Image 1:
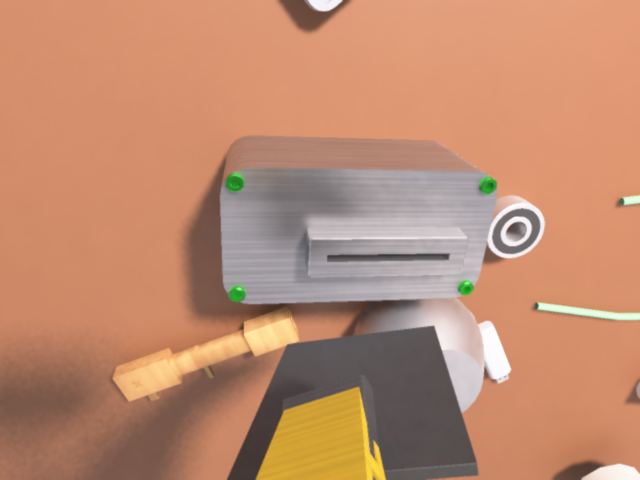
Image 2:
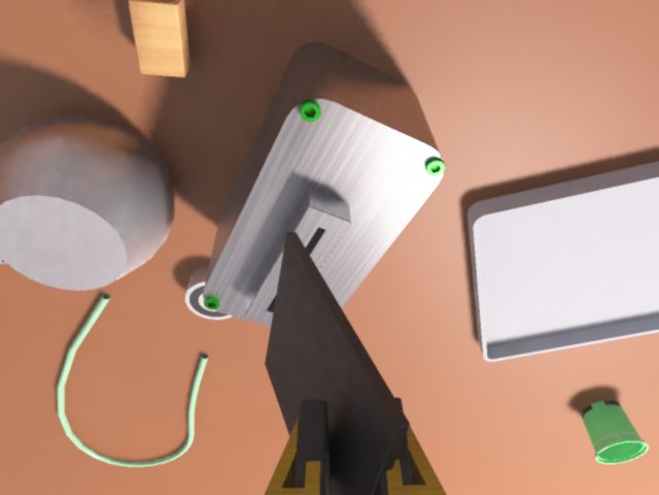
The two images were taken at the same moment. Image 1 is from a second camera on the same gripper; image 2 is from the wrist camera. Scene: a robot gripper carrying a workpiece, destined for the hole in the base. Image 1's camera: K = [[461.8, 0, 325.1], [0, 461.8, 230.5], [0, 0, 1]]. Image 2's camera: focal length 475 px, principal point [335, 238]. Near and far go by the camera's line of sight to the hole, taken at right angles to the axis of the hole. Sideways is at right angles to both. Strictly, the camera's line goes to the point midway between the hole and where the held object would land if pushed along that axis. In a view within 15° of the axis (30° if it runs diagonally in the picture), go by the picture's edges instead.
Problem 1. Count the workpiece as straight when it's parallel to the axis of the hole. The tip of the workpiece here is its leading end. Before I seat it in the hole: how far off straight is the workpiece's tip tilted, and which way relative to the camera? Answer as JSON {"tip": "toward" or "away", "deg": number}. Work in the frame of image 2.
{"tip": "away", "deg": 9.7}

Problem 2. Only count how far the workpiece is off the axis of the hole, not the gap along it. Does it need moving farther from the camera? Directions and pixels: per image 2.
Yes.

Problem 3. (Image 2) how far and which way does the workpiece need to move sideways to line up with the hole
5 mm right

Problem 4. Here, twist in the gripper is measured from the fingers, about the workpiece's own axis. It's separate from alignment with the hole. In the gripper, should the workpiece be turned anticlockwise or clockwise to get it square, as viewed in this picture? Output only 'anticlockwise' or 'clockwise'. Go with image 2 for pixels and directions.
anticlockwise

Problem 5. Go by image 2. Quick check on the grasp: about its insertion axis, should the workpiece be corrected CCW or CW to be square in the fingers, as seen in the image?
CCW

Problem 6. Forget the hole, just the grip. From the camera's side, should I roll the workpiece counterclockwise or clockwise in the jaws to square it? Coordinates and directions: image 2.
counterclockwise

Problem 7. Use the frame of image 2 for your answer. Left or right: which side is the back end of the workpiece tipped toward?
Right

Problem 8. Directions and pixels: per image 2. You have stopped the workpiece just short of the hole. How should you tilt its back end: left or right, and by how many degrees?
Left, 17.8°

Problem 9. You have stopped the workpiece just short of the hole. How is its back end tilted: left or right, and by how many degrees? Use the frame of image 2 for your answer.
Right, 17.8°

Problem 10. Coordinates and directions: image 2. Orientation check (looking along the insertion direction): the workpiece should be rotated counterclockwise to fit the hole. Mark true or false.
False
